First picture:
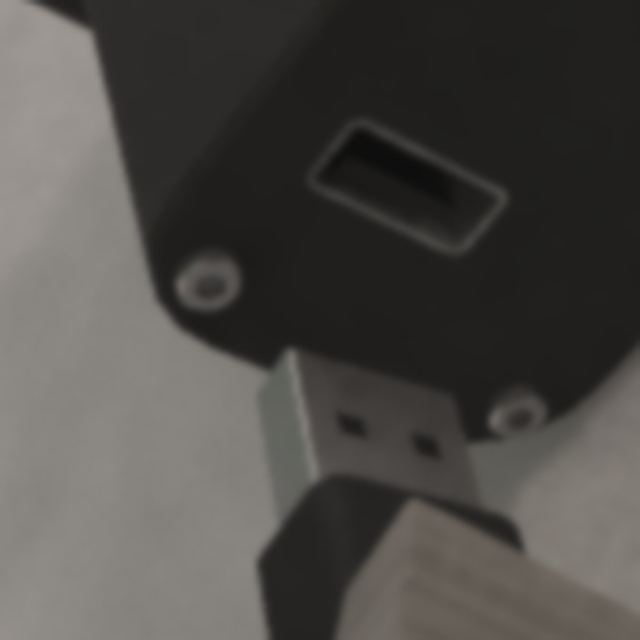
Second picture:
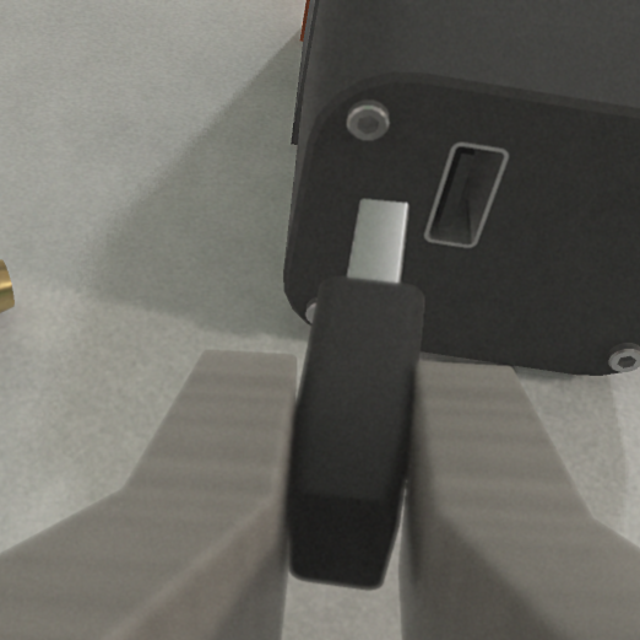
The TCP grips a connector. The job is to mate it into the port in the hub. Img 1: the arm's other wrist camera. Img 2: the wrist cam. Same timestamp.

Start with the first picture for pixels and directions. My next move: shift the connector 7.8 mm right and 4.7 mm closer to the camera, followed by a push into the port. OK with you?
No. Swing the connector's back end 5° right and 2° closer to the camera, pivoting on its tip. Roll it 8° clockwise, as seen from its back end. Then make that move, and push it straight in.
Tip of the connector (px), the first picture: [355, 394]
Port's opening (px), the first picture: [409, 188]
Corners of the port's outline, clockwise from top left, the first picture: [357, 122], [503, 197], [457, 251], [310, 180]
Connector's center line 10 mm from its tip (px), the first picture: [382, 514]
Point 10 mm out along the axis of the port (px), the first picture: [448, 281]
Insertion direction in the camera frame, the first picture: [-0.31, -0.57, 0.76]
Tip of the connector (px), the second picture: [380, 249]
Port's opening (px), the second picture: [464, 197]
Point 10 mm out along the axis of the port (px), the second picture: [469, 260]
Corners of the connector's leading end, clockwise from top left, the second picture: [360, 197], [409, 202], [398, 298], [354, 293]
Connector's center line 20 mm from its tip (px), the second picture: [358, 402]
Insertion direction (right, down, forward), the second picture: [0.07, -0.72, 0.69]
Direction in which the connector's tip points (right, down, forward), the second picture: [0.16, -0.69, 0.70]
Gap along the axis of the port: 11.4 mm
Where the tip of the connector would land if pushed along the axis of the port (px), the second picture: [381, 177]
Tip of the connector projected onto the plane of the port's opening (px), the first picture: [317, 282]

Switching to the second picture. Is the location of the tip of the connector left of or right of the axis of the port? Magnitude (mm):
8.6 mm left
